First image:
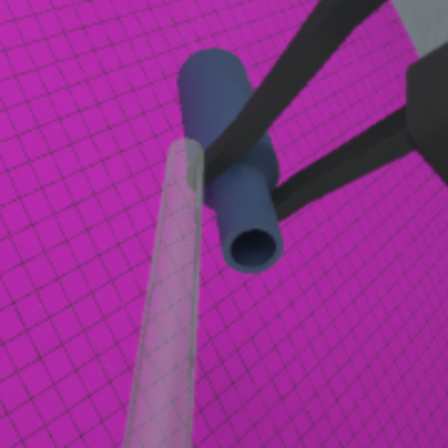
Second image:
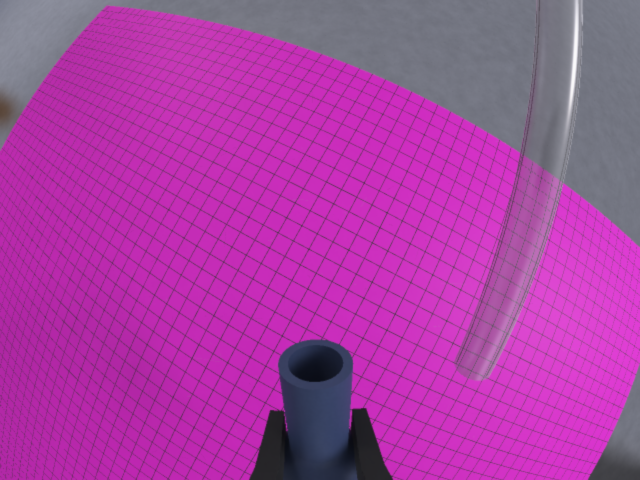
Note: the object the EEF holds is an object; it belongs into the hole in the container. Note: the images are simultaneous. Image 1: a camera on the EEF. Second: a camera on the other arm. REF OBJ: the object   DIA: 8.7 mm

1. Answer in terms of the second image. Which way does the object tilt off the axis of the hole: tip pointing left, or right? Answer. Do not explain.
left

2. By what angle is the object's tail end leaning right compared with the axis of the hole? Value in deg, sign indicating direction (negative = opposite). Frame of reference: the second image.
7

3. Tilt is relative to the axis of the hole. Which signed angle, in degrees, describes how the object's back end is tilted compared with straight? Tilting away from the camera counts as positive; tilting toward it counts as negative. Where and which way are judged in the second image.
+2°

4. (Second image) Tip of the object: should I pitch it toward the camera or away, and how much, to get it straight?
Away, 2°
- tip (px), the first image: x=185, y=154
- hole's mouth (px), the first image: x=253, y=248
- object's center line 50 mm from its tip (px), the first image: x=176, y=254
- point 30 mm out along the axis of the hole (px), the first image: x=270, y=319
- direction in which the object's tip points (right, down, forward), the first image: [0.08, -0.24, 0.97]
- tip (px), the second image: x=472, y=366
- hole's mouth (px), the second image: x=315, y=362
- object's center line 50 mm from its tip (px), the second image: x=549, y=125
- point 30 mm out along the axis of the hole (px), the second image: x=311, y=233
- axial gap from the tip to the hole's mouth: 1.8 mm
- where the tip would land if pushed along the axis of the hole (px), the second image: x=470, y=372
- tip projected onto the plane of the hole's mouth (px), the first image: x=185, y=151

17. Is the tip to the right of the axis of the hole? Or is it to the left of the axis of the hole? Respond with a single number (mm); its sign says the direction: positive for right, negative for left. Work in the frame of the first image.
-12.1

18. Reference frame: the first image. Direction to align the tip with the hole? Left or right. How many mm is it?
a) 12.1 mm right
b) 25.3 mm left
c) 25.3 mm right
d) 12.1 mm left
a

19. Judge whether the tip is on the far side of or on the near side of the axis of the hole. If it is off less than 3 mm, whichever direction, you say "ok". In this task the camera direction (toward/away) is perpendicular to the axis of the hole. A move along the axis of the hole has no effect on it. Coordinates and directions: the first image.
near side

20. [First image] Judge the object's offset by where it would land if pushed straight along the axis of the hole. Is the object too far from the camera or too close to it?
Too close to the camera, by 32.1 mm.
